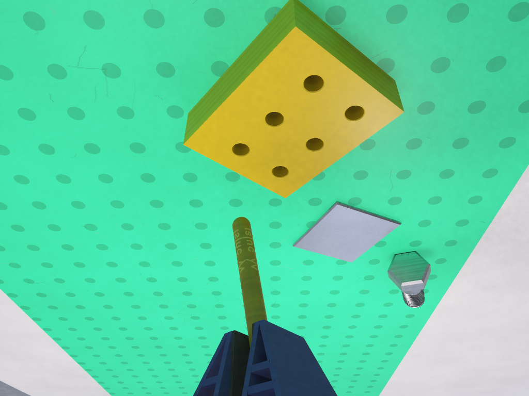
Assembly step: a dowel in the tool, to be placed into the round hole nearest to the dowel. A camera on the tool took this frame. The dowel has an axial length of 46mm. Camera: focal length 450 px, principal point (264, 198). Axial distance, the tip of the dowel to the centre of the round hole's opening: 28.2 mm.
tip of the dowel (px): (240, 218)
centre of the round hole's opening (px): (240, 150)
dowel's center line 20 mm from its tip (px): (249, 277)
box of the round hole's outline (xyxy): [231, 143, 249, 156]
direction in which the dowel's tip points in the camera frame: [-0.16, -0.79, 0.58]
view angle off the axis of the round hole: 46°
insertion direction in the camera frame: [0.00, -0.78, 0.62]
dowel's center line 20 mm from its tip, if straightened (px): (237, 276)
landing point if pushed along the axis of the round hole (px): (243, 152)
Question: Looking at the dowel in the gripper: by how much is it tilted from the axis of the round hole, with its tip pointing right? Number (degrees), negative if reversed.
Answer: -10
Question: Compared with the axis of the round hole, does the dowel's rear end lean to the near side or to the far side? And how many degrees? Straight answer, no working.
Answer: 1° to the far side
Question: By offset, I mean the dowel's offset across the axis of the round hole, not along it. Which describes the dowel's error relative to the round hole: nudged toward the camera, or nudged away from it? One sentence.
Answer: It's nudged away from the camera.
